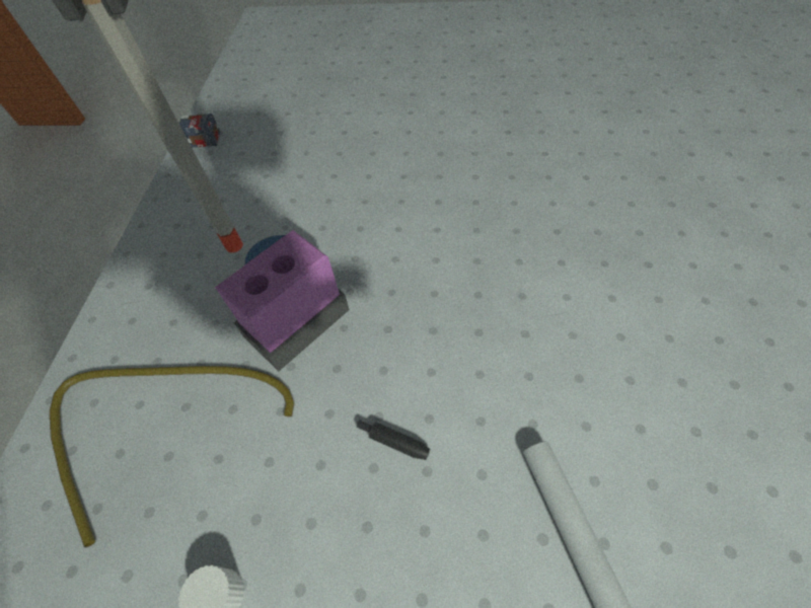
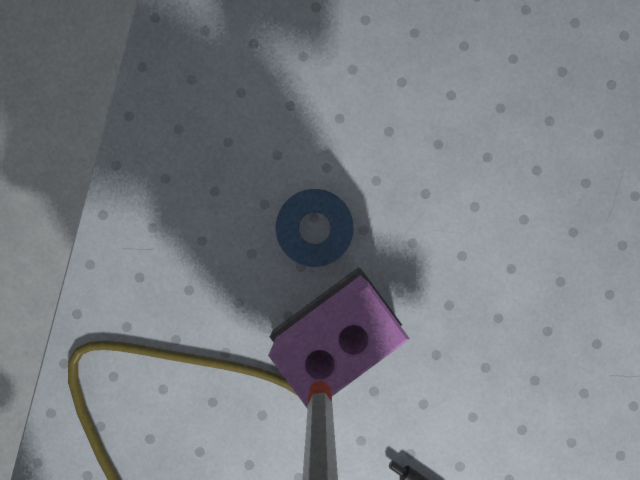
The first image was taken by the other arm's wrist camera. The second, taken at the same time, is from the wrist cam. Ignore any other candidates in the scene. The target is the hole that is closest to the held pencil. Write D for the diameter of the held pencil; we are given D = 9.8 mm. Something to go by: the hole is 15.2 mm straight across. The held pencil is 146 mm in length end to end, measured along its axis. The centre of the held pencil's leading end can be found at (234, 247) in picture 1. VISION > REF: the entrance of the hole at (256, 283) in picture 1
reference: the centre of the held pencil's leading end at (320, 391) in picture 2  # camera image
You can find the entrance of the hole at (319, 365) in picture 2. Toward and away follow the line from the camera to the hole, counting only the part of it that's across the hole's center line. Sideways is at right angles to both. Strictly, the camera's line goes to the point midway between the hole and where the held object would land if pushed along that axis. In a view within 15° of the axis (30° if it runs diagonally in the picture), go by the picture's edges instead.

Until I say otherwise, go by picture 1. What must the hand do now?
It's lined up and straight, so slide it straight in.
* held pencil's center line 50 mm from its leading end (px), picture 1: (195, 177)
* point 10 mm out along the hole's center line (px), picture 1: (250, 274)
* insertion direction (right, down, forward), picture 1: [0.05, 0.55, 0.83]
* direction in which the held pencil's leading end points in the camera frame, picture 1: [0.06, 0.55, 0.83]
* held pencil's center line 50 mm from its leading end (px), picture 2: (320, 443)
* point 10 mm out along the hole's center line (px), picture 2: (319, 370)
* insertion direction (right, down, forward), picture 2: [0.00, 0.00, 1.00]
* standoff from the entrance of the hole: 36 mm
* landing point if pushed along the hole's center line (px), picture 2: (319, 368)
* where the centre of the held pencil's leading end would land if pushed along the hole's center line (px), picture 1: (256, 285)
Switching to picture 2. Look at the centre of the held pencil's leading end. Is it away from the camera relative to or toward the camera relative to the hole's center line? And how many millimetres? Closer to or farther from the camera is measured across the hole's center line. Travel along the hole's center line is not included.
away, 1 mm
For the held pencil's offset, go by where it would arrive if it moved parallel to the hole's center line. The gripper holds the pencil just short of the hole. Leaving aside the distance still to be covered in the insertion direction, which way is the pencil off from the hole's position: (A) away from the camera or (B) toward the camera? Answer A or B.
A
